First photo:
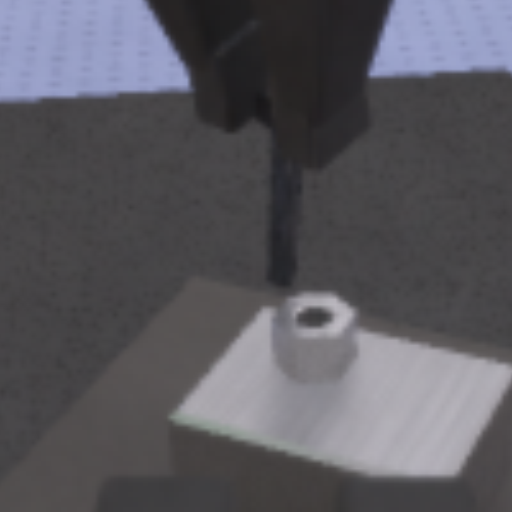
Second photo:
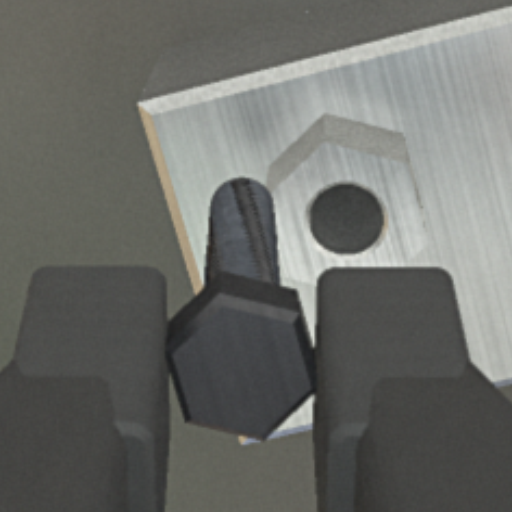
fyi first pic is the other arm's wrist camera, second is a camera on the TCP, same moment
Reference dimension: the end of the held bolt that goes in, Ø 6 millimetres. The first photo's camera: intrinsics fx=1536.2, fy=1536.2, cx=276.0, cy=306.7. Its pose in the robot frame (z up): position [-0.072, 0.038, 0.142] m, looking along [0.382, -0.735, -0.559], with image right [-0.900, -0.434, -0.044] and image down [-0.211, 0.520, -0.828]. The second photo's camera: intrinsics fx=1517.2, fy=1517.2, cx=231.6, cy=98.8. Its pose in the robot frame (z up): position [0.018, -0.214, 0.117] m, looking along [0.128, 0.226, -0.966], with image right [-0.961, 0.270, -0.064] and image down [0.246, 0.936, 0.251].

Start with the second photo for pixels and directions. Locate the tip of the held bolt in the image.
(242, 207)
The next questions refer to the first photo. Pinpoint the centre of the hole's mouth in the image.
(313, 315)
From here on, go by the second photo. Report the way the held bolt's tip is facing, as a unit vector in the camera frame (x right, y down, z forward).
[0.01, -0.21, 0.98]
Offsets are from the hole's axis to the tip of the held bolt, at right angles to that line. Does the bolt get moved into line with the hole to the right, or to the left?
right
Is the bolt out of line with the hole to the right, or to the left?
left
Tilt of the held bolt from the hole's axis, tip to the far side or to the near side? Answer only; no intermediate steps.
far side
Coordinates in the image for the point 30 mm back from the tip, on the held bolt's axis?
(242, 327)
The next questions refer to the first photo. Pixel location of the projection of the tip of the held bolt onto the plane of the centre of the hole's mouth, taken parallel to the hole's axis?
(282, 292)
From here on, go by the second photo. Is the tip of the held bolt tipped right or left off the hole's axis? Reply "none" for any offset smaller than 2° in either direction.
left
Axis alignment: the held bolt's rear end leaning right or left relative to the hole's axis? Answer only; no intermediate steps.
right
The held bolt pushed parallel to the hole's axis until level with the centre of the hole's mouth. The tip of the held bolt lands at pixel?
(244, 196)
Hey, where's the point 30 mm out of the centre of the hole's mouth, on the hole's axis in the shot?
(349, 356)
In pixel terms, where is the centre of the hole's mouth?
(346, 221)
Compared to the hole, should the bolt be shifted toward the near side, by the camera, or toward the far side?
Toward the far side, 1.6 mm.
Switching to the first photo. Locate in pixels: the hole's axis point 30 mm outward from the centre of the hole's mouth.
(308, 170)
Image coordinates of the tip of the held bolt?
(282, 278)
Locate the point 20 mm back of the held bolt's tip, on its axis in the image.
(285, 184)
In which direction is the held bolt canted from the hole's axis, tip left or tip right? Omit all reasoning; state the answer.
left
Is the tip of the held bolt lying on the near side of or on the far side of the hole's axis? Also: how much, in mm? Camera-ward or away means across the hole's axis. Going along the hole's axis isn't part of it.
far side, 7.9 mm
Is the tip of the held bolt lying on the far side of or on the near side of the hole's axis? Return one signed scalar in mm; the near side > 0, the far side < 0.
-7.9
